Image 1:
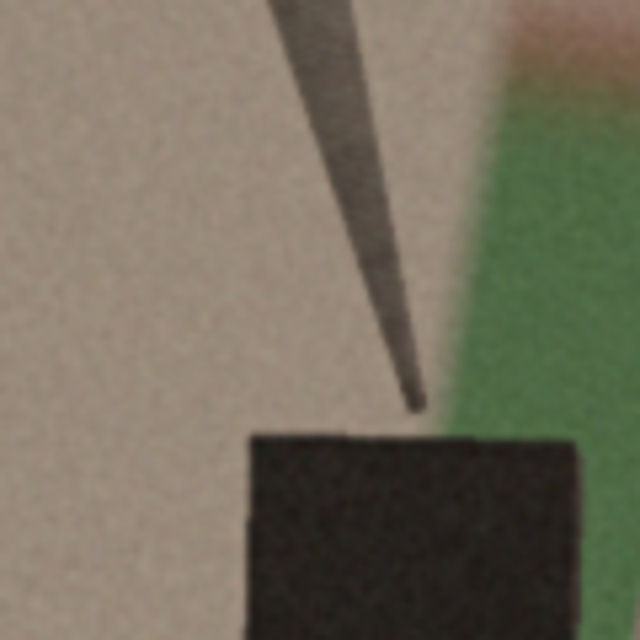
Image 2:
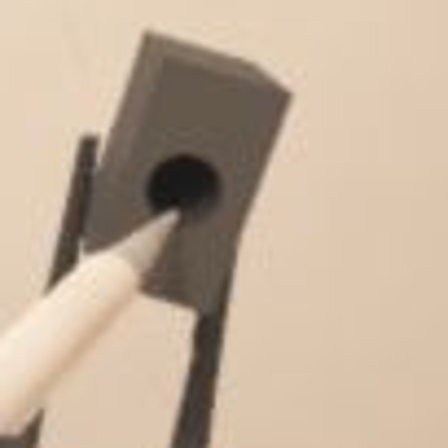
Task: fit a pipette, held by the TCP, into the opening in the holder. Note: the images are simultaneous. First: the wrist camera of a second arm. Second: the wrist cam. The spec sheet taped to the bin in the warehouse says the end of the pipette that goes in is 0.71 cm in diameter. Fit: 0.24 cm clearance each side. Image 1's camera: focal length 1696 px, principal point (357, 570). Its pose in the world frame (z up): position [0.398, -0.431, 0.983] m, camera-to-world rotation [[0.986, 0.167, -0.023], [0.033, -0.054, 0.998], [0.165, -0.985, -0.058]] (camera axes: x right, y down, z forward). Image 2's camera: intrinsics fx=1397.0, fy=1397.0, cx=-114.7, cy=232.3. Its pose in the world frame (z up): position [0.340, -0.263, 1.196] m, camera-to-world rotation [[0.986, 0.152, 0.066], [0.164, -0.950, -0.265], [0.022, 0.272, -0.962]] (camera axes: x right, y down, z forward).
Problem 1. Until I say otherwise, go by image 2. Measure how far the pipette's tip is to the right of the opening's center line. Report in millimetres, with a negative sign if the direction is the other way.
-1.6
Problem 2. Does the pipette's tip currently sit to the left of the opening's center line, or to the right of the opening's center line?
Left
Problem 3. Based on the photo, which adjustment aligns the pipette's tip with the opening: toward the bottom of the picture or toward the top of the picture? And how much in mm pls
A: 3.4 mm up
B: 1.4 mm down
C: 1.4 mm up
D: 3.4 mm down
A
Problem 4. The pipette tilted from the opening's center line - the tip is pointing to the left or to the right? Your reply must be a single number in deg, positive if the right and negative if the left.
17
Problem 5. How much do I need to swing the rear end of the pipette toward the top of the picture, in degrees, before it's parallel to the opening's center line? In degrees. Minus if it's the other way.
1
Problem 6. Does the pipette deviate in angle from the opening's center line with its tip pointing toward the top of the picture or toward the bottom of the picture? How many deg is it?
Up, 1 deg
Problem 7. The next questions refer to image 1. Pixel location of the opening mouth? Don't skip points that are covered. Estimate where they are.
(431, 447)
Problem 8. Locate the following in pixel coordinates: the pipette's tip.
(419, 413)
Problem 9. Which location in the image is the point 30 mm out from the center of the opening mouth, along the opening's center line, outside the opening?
(443, 30)
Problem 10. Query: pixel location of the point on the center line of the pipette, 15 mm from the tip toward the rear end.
(363, 204)
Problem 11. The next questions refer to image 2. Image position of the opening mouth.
(184, 191)
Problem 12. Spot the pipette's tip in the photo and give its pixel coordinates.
(173, 215)
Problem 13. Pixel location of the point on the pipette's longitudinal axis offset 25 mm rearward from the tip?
(134, 255)
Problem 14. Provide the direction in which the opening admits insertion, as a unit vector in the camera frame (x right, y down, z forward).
[0.11, -0.23, 0.97]
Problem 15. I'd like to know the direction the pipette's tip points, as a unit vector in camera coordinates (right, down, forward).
[0.40, -0.23, 0.89]
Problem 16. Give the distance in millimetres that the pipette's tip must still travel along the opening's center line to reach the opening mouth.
2.2 mm
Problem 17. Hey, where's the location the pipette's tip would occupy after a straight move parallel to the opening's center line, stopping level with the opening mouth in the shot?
(172, 212)
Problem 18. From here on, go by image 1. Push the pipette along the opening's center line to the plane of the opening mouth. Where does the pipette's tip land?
(418, 444)
